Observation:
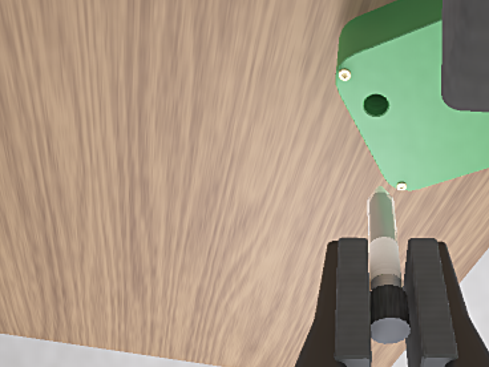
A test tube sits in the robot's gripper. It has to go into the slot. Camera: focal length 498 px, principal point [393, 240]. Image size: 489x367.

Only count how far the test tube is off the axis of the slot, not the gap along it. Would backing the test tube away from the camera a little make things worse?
Yes

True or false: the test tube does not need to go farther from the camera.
True

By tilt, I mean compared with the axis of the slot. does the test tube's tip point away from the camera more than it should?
yes

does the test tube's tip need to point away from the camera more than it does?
no
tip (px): [379, 188]
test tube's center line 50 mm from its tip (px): [387, 307]
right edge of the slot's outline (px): [388, 105]
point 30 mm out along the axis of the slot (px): [376, 155]
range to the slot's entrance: 19.4 cm
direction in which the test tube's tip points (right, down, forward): [-0.06, -0.68, 0.73]

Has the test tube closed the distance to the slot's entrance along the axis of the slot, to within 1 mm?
no
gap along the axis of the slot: 41.9 mm
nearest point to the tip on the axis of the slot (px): [377, 179]
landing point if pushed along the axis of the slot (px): [378, 114]
